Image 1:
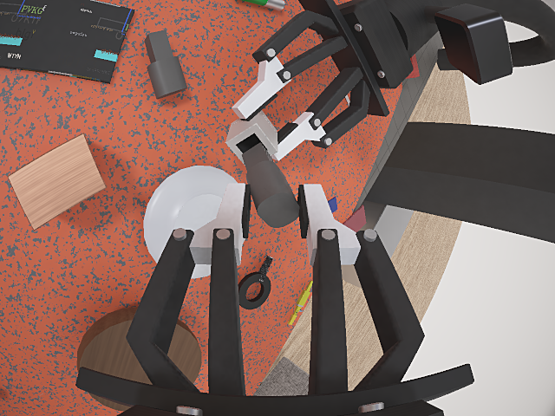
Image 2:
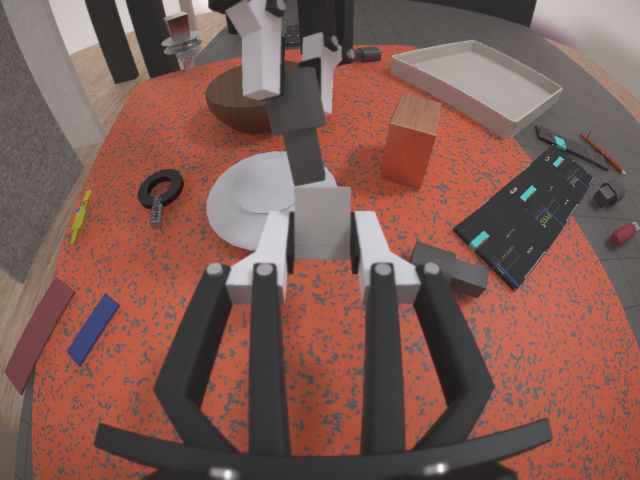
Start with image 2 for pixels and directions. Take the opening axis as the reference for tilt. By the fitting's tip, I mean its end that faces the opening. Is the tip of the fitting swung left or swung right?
It's swung right.
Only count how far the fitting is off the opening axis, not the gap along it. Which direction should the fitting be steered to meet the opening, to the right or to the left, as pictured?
It should be steered to the right.
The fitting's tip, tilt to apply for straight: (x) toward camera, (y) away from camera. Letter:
x
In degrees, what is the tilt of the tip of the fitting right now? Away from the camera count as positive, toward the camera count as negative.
+10.8°
